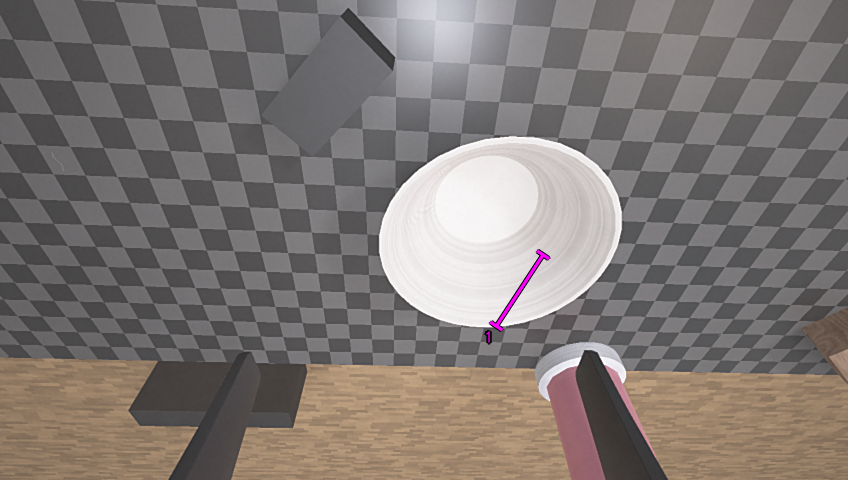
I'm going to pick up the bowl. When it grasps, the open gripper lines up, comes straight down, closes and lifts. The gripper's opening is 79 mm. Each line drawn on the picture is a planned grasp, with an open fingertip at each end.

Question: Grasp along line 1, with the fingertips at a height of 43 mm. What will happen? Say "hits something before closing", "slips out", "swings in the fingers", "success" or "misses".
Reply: swings in the fingers
